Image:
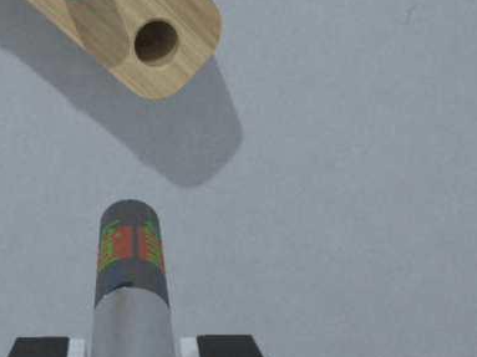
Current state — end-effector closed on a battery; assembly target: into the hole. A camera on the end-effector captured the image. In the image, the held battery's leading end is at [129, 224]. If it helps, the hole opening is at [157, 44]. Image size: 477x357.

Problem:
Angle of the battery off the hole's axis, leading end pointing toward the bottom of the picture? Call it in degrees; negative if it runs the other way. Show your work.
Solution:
Leading end at [129, 224]
30 mm back along its center line: [132, 341]
If it were straight, that would be at [152, 334]
The difference has a component of 7.6 px toward the bottom of the picture
At about 6.09 px/mm, that's 7.6 / 6.09 = 1.2 mm
Its back end leans asin(1.2 / 30) = 2° that way, so its leading end points toward the top of the picture
So: -2
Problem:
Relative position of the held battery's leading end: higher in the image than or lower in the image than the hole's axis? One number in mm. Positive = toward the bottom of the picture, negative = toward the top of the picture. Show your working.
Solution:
Leading end at [129, 224], hole at [157, 44]
Gap along the axis ≈ 50.4 mm
Pushed straight in, it lands at [111, 134]
Its miss has a component of 89.5 px toward the bottom of the picture
Scale that way ≈ 3.99 px/mm
Offset = 89.5 / 3.99 = 22.4 mm
So: +22.4
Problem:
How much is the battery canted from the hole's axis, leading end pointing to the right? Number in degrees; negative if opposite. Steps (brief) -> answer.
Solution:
Leading end at [129, 224]
30 mm back along its center line: [132, 341]
If it were straight, that would be at [152, 334]
The difference has a component of 19.0 px to the left
At about 7.78 px/mm, that's 19.0 / 7.78 = 2.4 mm
Its back end leans asin(2.4 / 30) = 5° that way, so its leading end points to the right
So: +5
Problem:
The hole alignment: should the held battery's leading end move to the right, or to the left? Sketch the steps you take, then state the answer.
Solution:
Leading end at [129, 224], hole at [157, 44]
Gap along the axis ≈ 50.4 mm
Pushed straight in, it lands at [111, 134]
Its miss has a component of 42.5 px to the left
Scale that way ≈ 3.96 px/mm
Offset = 42.5 / 3.96 = 10.7 mm
So: Right
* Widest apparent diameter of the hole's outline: 48 px
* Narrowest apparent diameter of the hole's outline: 44 px
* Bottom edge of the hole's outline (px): [155, 67]
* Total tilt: 5°
